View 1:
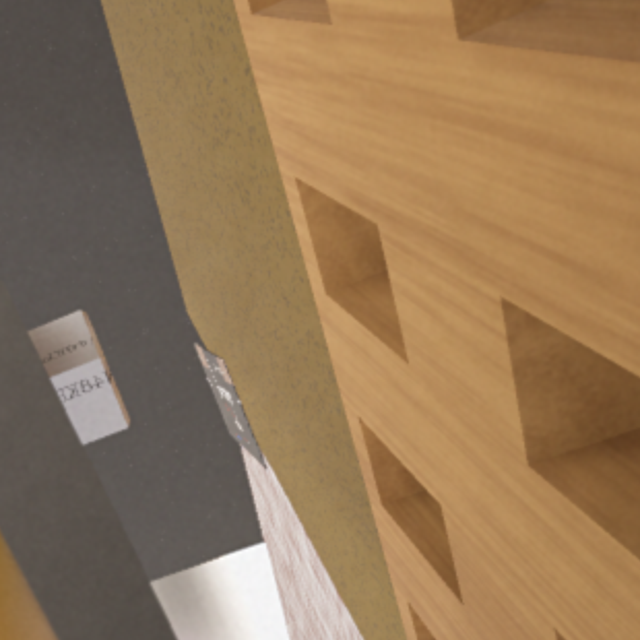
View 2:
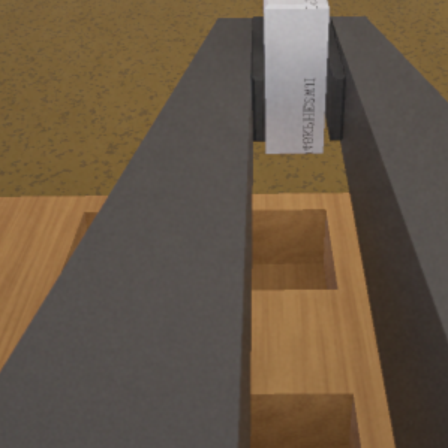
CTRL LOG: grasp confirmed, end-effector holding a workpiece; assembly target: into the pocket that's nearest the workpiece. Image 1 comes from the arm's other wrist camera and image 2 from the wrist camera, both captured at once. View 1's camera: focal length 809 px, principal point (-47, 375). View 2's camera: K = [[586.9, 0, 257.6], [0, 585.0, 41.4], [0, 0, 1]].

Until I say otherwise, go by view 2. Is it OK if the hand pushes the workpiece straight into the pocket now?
Yes. It's lined up and straight, so slide it straight in.
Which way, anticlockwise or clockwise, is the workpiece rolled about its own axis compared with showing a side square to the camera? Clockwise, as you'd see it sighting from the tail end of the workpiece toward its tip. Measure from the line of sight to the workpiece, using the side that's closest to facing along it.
anticlockwise
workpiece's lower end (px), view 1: (107, 364)
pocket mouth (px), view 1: (347, 264)
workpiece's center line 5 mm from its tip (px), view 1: (68, 379)
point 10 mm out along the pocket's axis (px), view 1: (262, 298)
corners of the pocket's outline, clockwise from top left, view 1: (294, 176), (377, 224), (409, 364), (325, 294)
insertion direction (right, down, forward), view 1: [0.91, -0.37, -0.18]
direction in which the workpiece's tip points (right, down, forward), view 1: [0.91, -0.37, -0.18]
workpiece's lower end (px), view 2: (292, 131)
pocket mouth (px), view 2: (290, 246)
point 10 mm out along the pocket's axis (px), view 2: (290, 208)
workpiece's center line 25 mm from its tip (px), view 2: (293, 2)
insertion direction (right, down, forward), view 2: [0.02, 0.90, 0.44]
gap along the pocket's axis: 29 mm
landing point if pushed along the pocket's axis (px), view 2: (290, 251)
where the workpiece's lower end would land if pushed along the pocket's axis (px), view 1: (352, 267)
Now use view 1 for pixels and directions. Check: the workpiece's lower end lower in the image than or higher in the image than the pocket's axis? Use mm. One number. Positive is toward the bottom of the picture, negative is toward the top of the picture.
1
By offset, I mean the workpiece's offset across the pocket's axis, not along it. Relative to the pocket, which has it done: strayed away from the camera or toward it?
toward
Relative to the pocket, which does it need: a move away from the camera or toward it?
away
